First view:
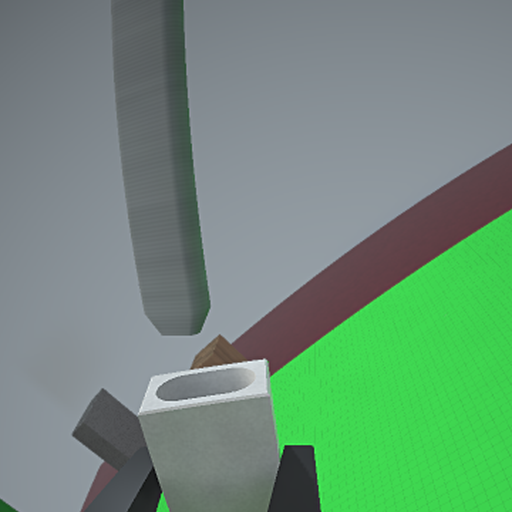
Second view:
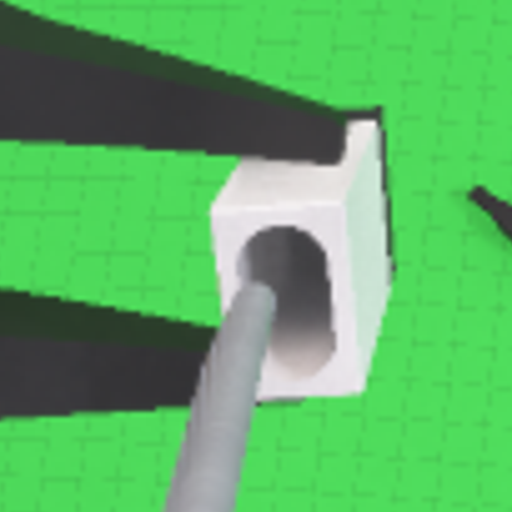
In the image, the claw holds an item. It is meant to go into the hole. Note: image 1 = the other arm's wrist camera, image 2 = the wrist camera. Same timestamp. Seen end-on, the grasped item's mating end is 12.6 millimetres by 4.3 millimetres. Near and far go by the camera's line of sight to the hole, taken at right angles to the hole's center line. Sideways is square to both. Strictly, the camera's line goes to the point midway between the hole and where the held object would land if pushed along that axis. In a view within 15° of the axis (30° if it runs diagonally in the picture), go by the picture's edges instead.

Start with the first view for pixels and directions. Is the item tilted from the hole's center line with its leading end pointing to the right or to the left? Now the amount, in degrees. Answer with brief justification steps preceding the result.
Leading end at (180, 333)
50 mm back along its center line: (146, 27)
If it were straight, that would be at (142, 21)
The difference has a component of 4.0 px to the right
At about 6.99 px/mm, that's 4.0 / 6.99 = 0.6 mm
Its rear end leans asin(0.6 / 50) = 1° that way, so its leading end points to the left
Answer: Left, 1°

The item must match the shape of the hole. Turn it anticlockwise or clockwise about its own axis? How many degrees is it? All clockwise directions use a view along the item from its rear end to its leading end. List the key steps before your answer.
Across its leading end, its midline runs from (163, 333) to (199, 333)
Matched to the hole, that would run from (158, 336) to (203, 329)
So it's rolled about 29° clockwise
Answer: Anticlockwise, 29°

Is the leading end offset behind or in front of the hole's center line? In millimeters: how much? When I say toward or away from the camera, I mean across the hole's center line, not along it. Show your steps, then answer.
The first view: leading end at (180, 333), hole at (205, 383)
The second view: leading end at (241, 325), hole at (286, 304)
Let g be the gap along the axis, d the offset away from the first view's camera, and s the offset to the right in the first view
s ≈ -2.4 mm
In the first view it looks 8.9 mm out along the axis: 0.9 g + 0.43 d + 0.01 s = 8.9
In the second view it looks -3.4 mm across the axis (right is positive): 0.79 d + 0.61 s = -3.4
Solving: g = 11.1 mm, d = -2.5 mm
Answer: In front, 2.5 mm

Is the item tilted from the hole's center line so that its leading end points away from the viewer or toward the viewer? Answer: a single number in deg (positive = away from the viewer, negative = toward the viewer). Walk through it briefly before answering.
If it were straight, the item would be seen about 71° from end-on
It's seen about 75° from end-on
Its rear end leans 75 - 71 = 4° away from the viewer, so its leading end points toward the viewer
Answer: -4

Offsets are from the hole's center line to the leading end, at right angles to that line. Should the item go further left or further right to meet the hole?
right

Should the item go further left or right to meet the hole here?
right

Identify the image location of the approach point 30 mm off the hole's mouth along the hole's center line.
(176, 214)

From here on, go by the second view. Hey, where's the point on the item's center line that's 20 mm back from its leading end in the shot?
(223, 399)

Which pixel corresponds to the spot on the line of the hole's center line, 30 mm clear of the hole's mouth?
(241, 413)

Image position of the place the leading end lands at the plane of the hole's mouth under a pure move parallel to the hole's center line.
(258, 290)

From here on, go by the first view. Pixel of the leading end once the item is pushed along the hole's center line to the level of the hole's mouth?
(193, 392)
